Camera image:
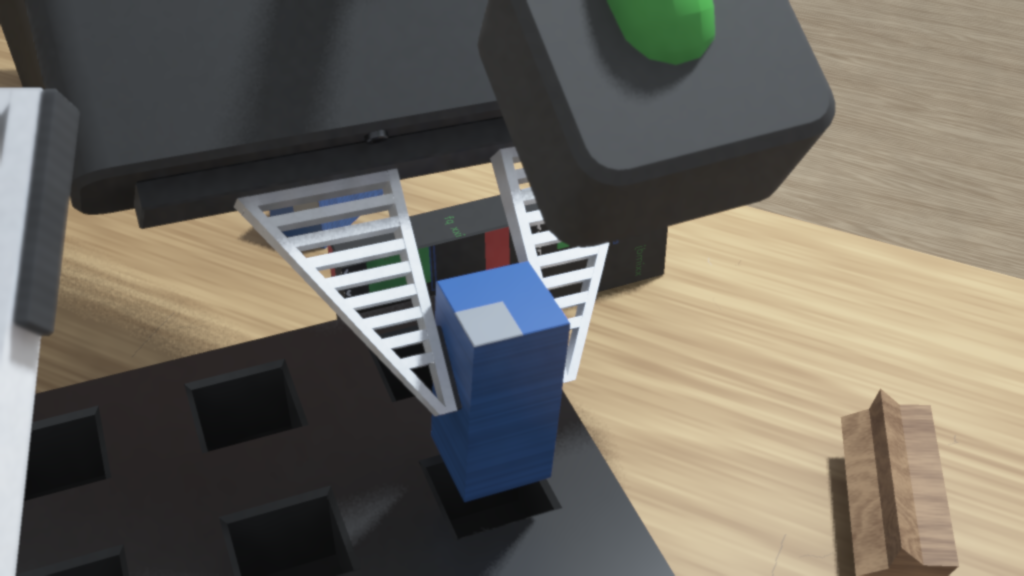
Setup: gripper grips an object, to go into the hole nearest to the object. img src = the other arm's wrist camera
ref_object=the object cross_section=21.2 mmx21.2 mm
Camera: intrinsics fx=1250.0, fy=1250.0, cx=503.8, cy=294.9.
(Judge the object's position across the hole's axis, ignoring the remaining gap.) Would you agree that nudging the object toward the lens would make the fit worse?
Yes
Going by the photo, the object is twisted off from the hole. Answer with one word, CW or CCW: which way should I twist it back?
CW
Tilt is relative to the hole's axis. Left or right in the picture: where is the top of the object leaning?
Right
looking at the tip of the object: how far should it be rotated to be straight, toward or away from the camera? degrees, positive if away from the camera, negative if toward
-2°
